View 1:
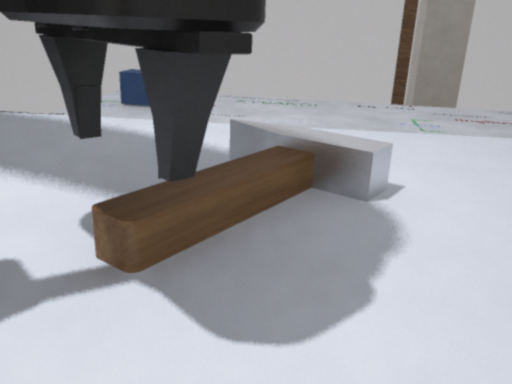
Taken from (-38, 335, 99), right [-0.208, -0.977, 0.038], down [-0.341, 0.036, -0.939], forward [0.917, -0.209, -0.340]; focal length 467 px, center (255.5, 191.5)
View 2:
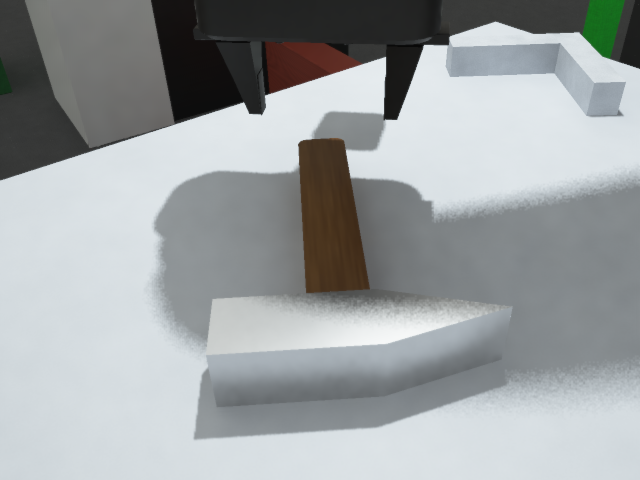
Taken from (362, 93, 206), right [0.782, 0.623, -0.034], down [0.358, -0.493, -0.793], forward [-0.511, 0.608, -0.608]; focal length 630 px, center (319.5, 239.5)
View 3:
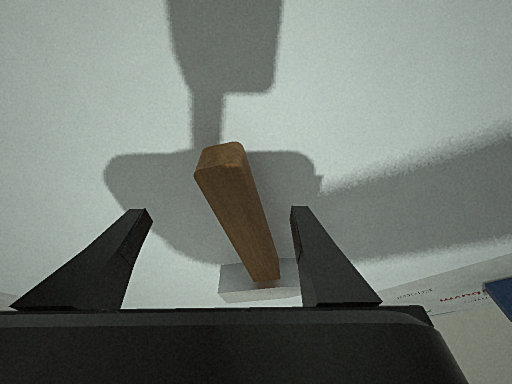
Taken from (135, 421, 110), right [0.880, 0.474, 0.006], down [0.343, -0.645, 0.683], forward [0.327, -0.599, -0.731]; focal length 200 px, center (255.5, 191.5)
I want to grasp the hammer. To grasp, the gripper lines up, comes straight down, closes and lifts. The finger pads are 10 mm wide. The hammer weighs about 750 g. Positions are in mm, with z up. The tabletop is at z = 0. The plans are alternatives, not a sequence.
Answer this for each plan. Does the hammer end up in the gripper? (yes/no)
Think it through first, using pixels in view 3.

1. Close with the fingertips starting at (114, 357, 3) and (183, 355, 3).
Open fingertips: (166, 121) and (272, 171)
Their height above the table: 3 mm
Way in: clear.
The fingers overlap it by 20 mm from their tips.
They meet a corner or a slope.
That's too steep for friction to hold.
Answer: no

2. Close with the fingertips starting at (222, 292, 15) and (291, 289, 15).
Open fingertips: (272, 246) and (330, 265)
Their height above the table: 15 mm
Way in: a finger hits the hammer at (272, 255).
Answer: no
